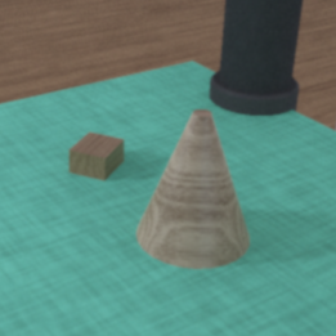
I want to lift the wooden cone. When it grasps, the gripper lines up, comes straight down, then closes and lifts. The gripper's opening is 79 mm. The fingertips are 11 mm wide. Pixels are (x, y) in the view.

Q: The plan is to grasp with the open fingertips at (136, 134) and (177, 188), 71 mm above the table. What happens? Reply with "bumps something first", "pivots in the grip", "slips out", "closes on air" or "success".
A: closes on air
